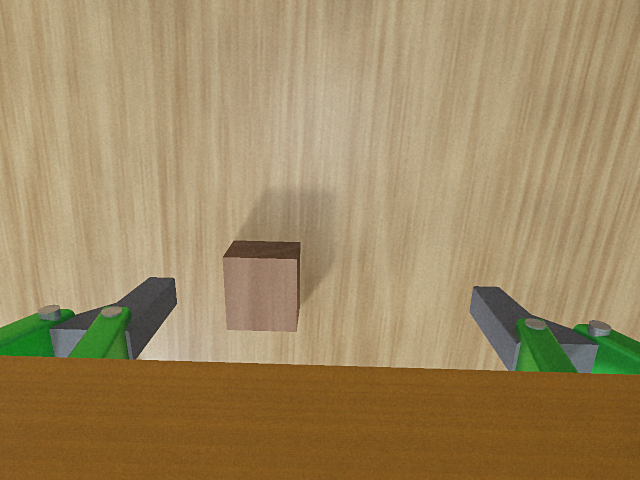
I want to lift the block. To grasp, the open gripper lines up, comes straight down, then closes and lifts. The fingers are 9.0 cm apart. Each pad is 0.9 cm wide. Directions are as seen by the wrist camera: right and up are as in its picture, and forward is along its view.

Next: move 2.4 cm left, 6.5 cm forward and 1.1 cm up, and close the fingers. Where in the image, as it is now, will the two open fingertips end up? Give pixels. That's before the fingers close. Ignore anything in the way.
(172, 249) and (367, 254)

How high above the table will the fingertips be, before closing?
0.8 cm

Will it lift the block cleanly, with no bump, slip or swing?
Yes

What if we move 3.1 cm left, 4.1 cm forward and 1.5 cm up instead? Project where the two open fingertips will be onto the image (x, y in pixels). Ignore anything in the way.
(135, 242) and (358, 248)

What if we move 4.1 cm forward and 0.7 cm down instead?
(210, 295) and (434, 301)

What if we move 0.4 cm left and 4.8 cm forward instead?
(205, 277) and (419, 283)
